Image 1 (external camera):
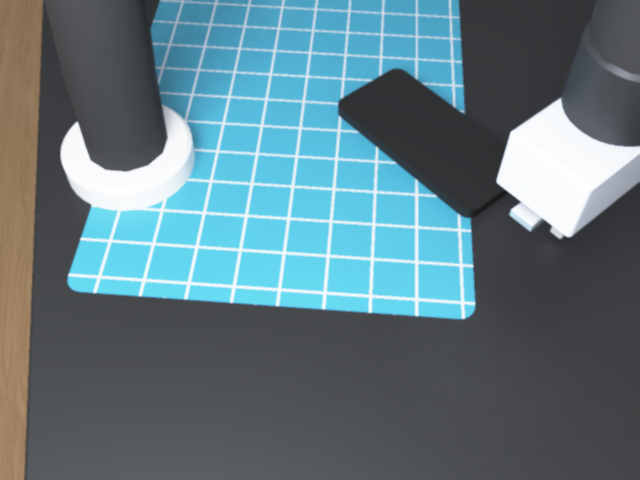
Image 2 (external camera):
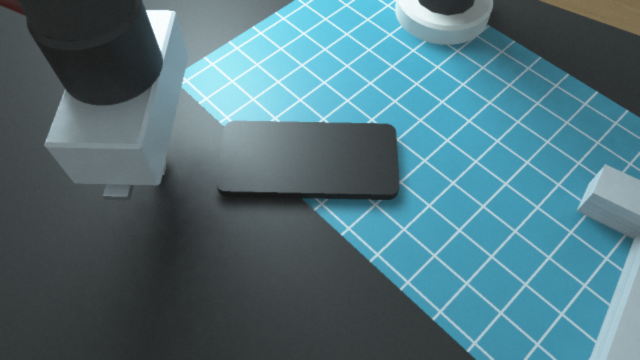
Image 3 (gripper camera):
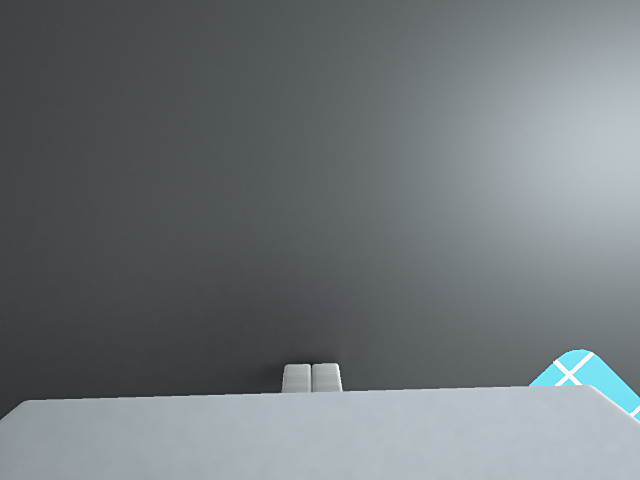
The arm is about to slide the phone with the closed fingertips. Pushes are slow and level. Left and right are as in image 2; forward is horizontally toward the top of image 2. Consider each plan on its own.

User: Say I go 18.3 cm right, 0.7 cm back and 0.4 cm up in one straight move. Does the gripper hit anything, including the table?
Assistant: Yes.

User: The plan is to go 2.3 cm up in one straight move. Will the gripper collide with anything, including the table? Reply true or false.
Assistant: false

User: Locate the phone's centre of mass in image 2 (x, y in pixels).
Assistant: (308, 158)

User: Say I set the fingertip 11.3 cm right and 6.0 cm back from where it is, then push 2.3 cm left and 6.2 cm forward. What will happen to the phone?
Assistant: It slides, and turns clockwise by about 30° (seen from above).

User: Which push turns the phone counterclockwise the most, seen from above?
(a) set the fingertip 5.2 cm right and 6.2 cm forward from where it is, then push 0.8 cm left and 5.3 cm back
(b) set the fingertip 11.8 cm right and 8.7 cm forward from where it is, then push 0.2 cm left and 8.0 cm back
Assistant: (a)

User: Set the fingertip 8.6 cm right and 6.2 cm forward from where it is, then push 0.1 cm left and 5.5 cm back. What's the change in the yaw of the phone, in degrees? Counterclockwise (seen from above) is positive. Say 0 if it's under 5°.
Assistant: 26
